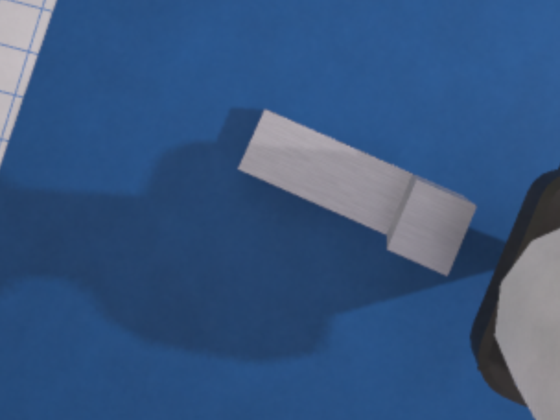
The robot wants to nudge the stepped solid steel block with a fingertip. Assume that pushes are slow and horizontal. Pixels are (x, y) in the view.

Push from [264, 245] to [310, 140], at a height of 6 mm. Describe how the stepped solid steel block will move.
It slides, and turns clockwise by about 30° (seen from above).

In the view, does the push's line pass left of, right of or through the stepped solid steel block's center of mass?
Left of it

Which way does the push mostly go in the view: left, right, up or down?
up
